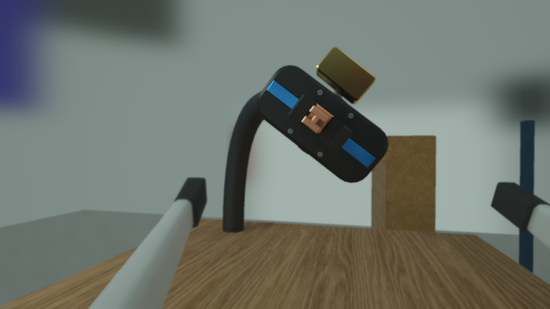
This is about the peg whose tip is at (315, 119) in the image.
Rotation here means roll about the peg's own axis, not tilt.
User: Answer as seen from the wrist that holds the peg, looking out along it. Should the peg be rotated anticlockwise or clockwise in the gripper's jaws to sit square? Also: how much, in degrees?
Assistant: anticlockwise, 0.1°
